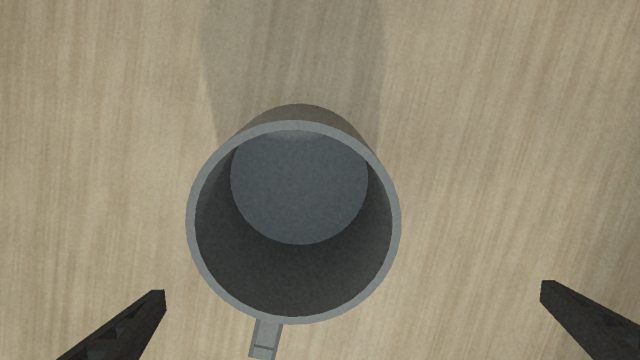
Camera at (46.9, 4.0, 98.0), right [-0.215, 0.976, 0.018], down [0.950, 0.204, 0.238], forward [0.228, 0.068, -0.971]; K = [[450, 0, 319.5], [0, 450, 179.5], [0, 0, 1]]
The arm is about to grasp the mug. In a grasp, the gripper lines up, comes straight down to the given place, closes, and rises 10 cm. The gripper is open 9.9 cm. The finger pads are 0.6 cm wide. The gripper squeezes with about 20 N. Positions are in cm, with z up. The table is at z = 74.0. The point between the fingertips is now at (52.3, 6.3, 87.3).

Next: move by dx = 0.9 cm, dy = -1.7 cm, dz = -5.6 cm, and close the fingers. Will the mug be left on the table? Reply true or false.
false

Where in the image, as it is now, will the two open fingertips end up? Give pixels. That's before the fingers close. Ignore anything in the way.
(163, 239) and (419, 233)

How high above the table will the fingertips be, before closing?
7.7 cm
